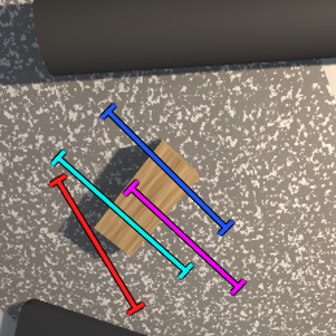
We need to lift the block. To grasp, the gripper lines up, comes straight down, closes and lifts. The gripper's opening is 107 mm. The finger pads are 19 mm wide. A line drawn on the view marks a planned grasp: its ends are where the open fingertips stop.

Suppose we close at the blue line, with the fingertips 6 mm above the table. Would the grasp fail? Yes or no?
No
